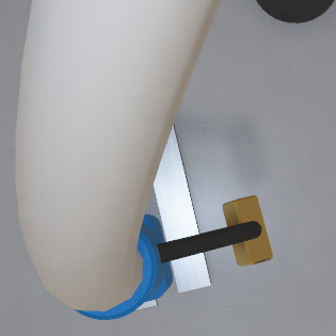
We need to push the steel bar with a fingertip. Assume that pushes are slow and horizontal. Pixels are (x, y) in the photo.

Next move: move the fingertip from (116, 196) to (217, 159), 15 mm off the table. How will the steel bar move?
It slides, and turns clockwise by about 45° (seen from above).
